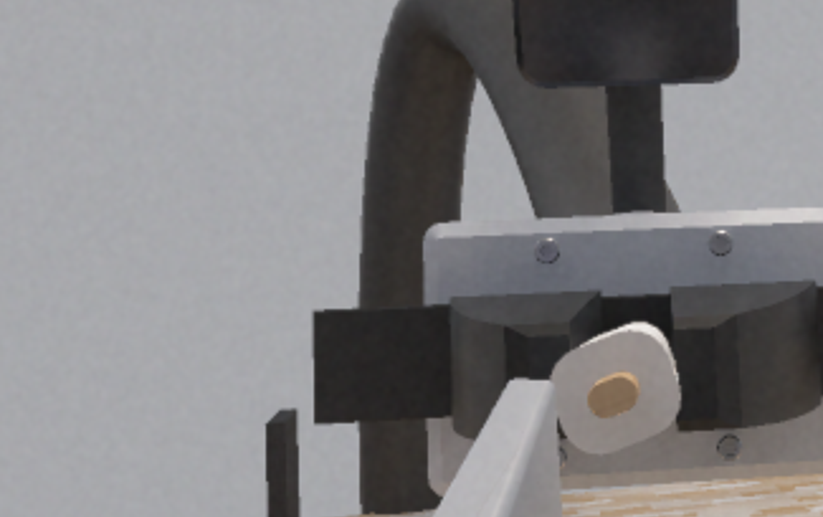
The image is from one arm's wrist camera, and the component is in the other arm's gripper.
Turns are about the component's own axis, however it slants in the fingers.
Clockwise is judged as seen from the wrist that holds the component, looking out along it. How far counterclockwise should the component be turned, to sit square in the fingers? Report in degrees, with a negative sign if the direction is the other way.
19
